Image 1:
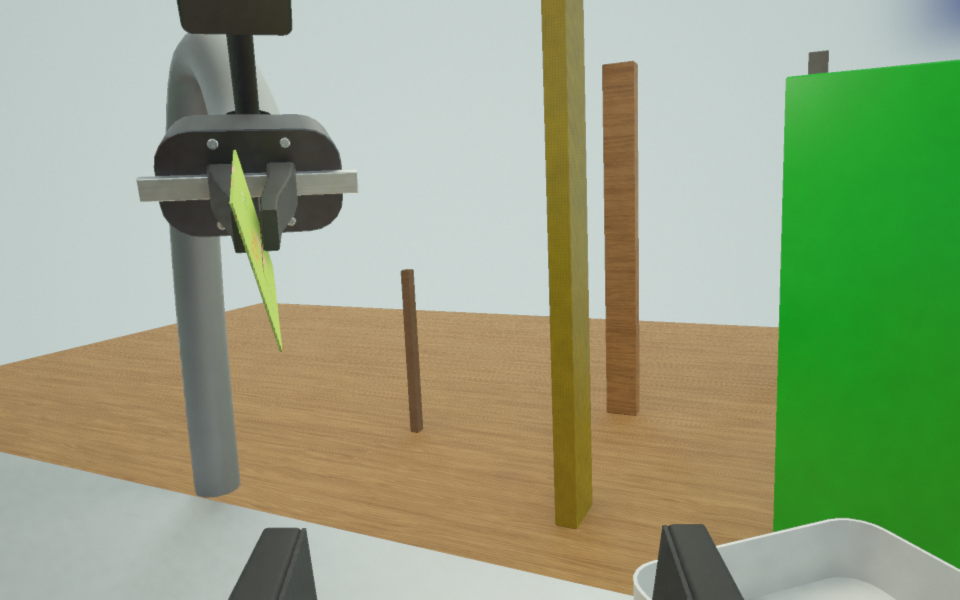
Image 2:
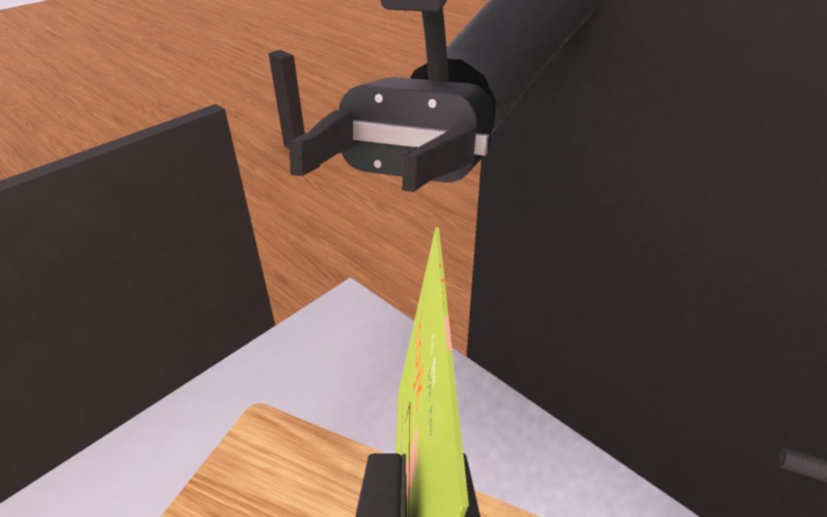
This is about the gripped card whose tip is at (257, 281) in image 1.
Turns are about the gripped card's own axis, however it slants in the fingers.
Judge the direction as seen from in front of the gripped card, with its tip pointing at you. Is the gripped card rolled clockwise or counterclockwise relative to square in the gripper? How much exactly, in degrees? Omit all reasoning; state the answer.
Counterclockwise, 11 degrees
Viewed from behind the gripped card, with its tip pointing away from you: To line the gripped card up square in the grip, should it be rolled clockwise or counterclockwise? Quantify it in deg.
Counterclockwise, 11 degrees
